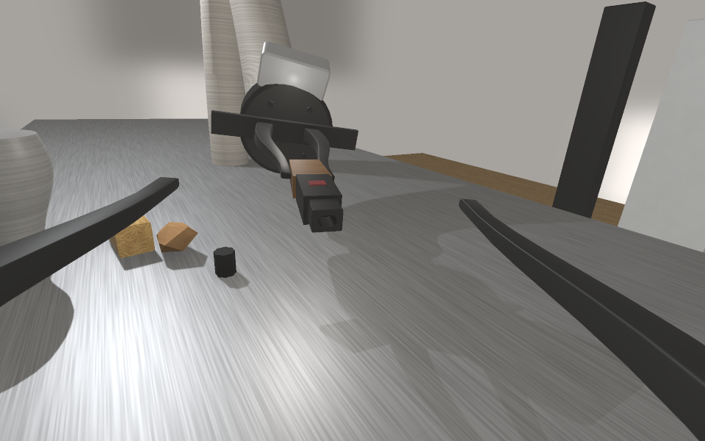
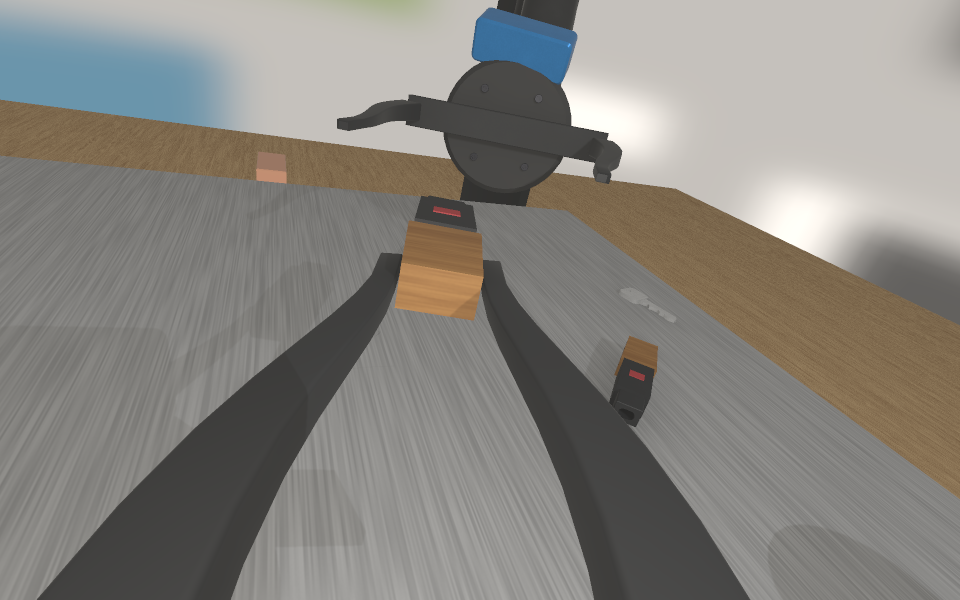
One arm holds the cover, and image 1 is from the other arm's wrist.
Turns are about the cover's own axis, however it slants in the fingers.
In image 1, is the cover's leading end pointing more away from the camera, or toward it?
toward
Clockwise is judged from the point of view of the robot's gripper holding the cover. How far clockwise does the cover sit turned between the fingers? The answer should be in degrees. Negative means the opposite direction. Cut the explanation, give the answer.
6
